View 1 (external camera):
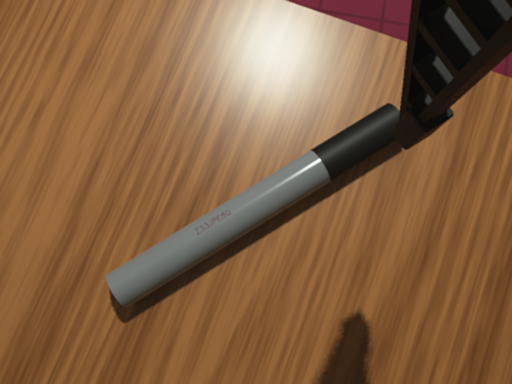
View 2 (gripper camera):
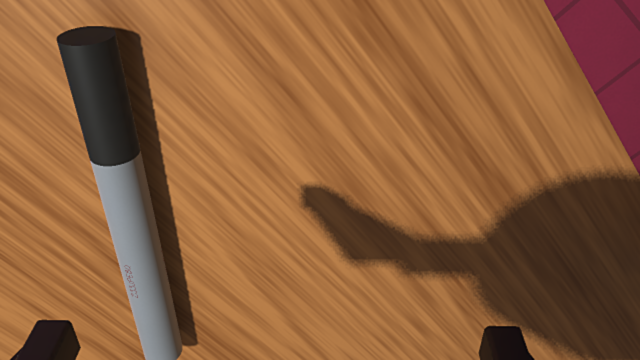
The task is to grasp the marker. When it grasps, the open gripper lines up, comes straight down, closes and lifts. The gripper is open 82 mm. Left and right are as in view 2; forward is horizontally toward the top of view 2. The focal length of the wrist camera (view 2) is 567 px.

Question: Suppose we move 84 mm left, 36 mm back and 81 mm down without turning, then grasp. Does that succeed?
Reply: Yes.
